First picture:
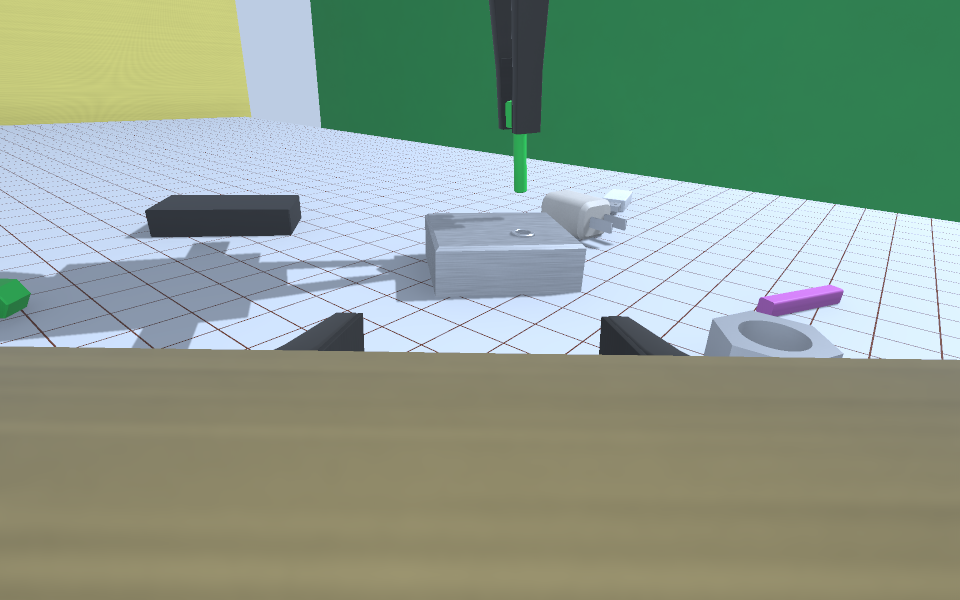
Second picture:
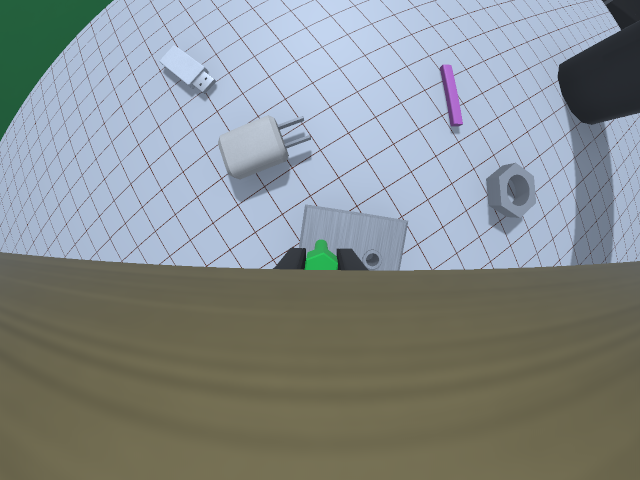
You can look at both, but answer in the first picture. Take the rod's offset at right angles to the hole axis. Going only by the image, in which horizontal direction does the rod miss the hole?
Leftward
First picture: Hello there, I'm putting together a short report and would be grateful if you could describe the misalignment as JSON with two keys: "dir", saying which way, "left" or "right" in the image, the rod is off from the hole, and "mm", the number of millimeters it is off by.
{"dir": "left", "mm": 2.4}
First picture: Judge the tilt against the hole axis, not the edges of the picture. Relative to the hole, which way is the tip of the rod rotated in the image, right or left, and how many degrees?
Right, 4 degrees
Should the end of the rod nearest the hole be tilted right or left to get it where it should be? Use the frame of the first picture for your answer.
left
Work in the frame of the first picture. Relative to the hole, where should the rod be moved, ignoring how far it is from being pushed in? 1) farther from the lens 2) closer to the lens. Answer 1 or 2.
2
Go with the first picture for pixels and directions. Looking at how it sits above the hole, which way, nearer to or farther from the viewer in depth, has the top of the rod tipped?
Toward the viewer
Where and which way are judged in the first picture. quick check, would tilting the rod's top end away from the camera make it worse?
no
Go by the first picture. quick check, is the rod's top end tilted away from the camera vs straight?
no
